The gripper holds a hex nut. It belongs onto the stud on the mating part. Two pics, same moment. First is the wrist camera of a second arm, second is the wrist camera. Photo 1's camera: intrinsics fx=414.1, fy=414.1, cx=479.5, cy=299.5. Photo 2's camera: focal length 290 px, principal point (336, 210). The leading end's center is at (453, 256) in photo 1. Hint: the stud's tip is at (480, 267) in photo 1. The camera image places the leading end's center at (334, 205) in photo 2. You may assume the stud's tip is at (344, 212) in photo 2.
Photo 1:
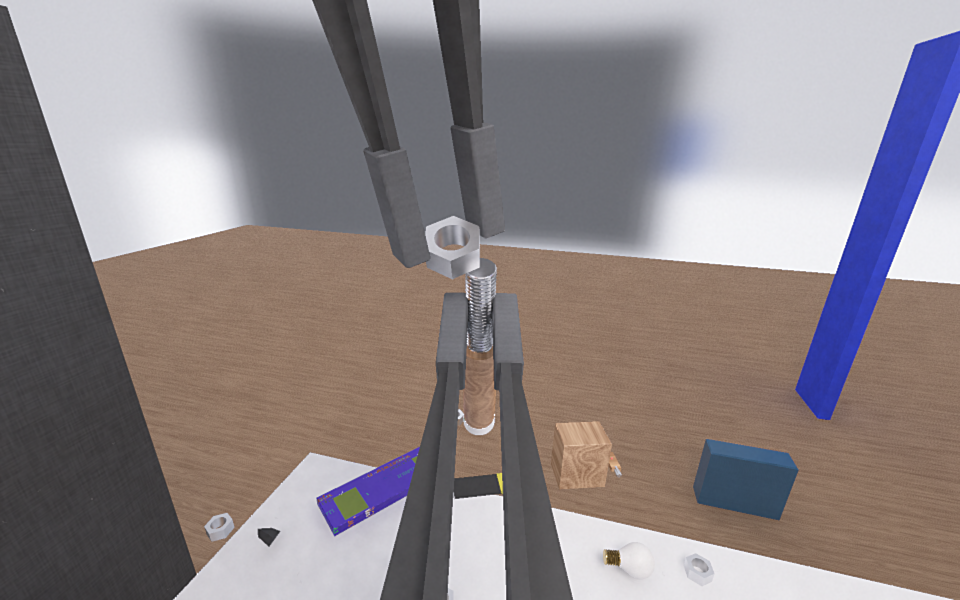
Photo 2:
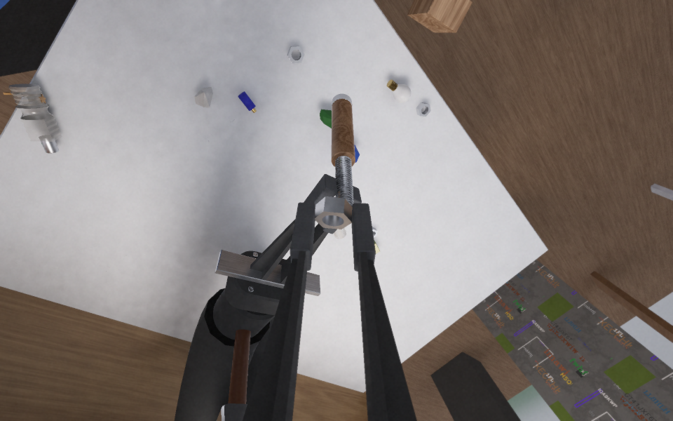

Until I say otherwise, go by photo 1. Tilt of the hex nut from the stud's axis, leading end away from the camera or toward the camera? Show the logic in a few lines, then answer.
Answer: If it were straight, the hex nut would be seen about 50° from end-on
It's seen about 42° from end-on
Its rear end leans 50 - 42 = 8° toward the camera, so its leading end points away from the camera
So: Away

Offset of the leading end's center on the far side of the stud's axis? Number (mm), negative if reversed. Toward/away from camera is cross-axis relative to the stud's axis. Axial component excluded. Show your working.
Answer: Photo 1: leading end at (453, 256), stud at (480, 267)
Photo 2: leading end at (334, 205), stud at (344, 212)
Let g be the gap along the axis, d the offset away from photo 1's camera, and s the offset to the right in photo 1
s ≈ -10.0 mm
In photo 1 it looks 3.9 mm out along the axis: 0.74 g + 0.67 d + 0.03 s = 3.9
In photo 2 it looks -4.2 mm out along the axis: 0.8 g - 0.5 d + 0.32 s = -4.2
Solving: g = 1.6 mm, d = 4.5 mm
So: 4.5

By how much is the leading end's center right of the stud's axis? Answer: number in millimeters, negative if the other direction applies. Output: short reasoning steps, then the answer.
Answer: Leading end at (453, 256), stud at (480, 267)
Gap along the axis ≈ 1.6 mm
Pushed straight on, it lands at (454, 259)
Its miss has a component of 26.7 px left
Scale that way ≈ 2.68 px/mm
Offset = 26.7 / 2.68 = 10.0 mm
So: -10.0

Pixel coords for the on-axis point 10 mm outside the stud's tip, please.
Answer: (481, 246)

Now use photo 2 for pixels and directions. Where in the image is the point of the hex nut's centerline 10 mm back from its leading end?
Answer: (333, 220)

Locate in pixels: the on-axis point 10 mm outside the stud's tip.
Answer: (345, 226)

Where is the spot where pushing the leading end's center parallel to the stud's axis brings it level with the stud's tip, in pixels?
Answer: (334, 203)

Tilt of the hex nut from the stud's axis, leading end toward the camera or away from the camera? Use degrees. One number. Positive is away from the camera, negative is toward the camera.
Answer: -6

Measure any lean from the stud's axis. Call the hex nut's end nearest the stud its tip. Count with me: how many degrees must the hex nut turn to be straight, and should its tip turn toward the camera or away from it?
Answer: 6 degrees, away from the camera.
